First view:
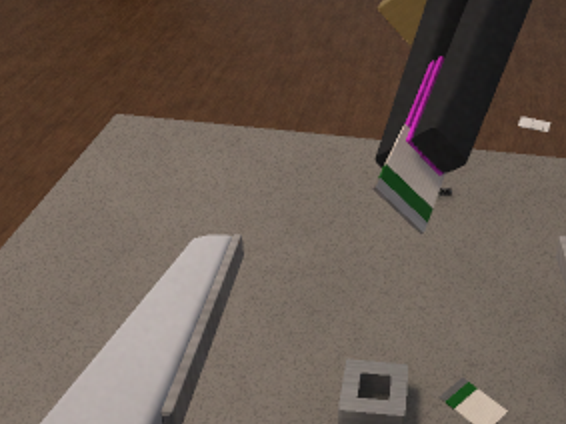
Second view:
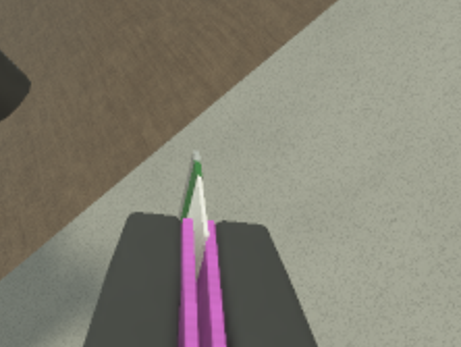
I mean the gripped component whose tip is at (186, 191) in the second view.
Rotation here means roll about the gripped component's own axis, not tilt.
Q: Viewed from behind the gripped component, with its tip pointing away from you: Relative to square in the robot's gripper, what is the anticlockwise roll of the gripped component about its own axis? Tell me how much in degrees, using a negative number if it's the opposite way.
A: -5
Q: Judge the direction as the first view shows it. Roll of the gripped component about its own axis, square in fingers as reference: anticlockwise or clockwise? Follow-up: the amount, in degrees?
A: Anticlockwise, 5 deg
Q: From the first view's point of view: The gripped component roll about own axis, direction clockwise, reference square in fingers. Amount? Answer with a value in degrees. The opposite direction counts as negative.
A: -5
